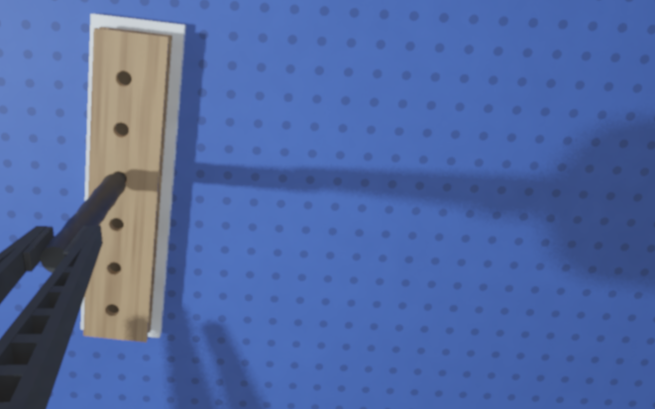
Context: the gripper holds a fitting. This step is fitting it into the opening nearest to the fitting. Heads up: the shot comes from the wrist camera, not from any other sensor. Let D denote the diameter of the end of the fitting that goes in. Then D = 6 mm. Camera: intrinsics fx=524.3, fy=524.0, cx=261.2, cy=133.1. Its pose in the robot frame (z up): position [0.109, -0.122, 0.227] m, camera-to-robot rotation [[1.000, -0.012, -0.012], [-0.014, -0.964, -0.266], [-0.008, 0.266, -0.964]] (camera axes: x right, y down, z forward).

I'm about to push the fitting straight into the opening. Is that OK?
Yes. It's lined up and straight, so slide it straight in.

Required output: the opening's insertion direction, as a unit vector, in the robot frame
[0.00, 0.00, -1.00]

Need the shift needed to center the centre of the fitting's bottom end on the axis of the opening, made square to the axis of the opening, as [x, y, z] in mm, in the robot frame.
[0.0, 0.0, 0.0]

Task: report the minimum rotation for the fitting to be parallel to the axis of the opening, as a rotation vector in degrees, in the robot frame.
[0, 0, 0]

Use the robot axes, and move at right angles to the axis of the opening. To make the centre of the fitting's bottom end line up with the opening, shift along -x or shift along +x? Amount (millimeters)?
0.0 mm

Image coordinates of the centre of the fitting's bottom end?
(118, 178)

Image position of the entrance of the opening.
(118, 178)

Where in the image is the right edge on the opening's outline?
(126, 178)

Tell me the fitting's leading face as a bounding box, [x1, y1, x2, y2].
[111, 172, 125, 185]

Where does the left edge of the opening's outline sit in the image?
(111, 178)

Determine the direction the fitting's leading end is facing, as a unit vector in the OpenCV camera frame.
[0.01, -0.27, 0.96]

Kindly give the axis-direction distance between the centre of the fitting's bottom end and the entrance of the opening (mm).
0.1 mm

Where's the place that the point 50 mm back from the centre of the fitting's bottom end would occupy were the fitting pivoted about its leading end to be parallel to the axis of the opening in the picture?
(78, 230)

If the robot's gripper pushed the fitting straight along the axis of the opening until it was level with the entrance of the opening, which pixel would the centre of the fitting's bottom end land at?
(118, 178)

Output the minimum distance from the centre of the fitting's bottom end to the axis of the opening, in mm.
0.0 mm
